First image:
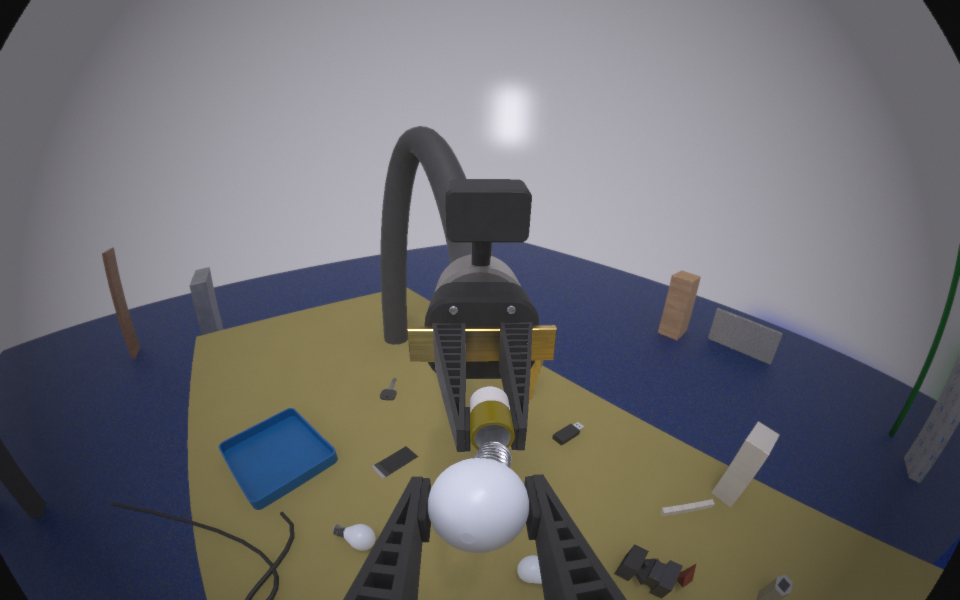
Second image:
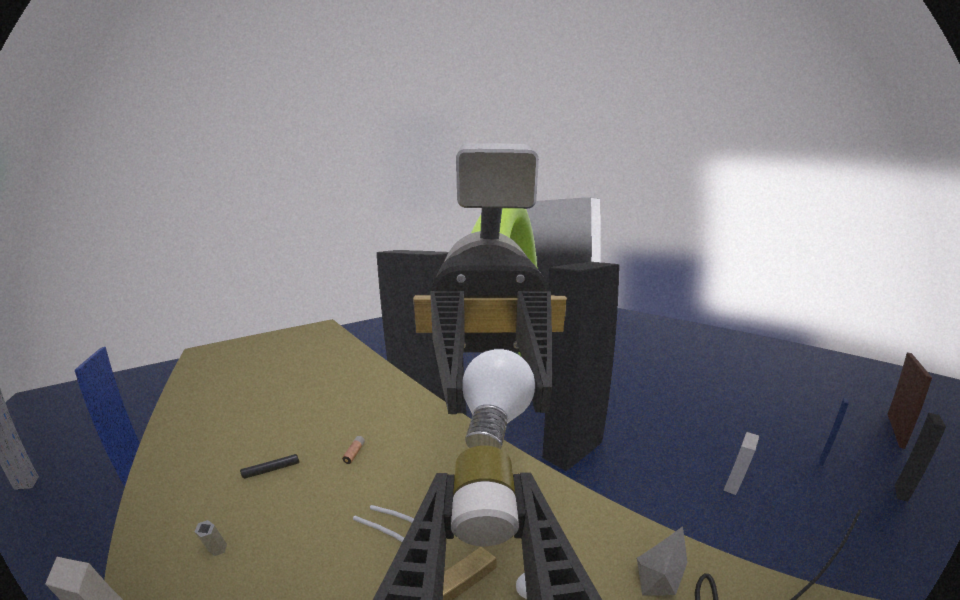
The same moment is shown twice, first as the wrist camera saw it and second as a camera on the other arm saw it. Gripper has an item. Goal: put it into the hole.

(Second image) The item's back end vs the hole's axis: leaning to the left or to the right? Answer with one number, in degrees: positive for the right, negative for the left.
13.1

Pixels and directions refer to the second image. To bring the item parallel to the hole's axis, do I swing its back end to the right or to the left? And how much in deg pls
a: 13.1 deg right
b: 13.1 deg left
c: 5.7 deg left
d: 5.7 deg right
b

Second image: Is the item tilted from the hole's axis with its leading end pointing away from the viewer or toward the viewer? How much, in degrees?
12.7 deg away
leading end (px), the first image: (494, 455)
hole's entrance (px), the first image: (492, 438)
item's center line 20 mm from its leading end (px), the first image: (483, 489)
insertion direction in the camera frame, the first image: [-0.02, -0.31, 0.95]
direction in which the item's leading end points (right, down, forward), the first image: [0.20, -0.08, 0.98]
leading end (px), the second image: (483, 444)
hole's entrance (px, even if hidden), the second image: (483, 464)
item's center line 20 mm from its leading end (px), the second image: (494, 399)
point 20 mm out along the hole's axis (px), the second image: (482, 423)
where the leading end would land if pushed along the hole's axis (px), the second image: (483, 464)
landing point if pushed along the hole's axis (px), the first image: (492, 438)

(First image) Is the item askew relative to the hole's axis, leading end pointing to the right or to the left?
right

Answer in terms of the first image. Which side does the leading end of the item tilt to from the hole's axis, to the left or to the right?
right
